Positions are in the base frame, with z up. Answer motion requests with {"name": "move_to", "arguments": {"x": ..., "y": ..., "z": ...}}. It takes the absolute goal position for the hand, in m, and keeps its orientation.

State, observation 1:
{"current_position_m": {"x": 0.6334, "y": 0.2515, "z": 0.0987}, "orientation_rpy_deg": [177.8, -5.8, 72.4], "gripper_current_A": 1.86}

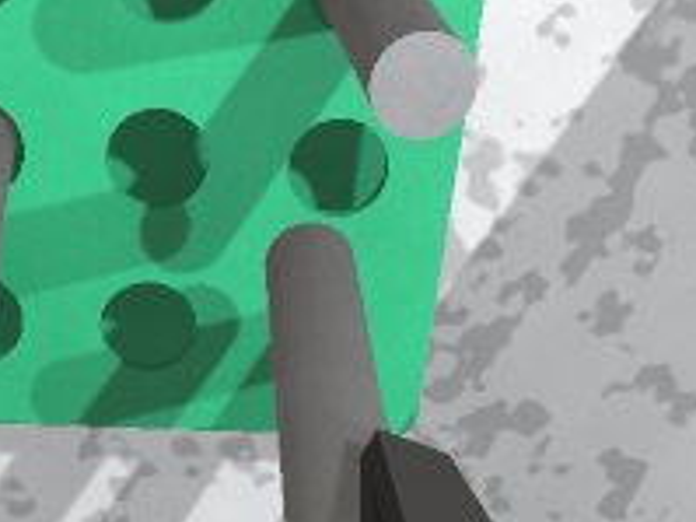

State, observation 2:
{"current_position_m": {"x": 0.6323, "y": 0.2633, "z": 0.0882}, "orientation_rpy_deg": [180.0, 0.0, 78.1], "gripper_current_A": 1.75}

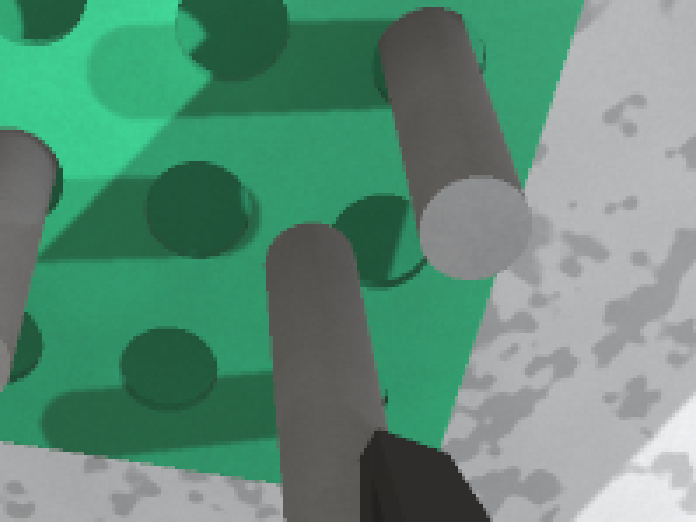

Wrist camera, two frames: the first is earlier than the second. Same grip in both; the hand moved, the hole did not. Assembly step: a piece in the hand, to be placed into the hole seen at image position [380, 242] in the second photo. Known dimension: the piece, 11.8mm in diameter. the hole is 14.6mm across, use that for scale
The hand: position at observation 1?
{"x": 0.6334, "y": 0.2515, "z": 0.0987}

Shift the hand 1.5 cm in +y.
{"name": "move_to", "arguments": {"x": 0.6323, "y": 0.2783, "z": 0.0882}}
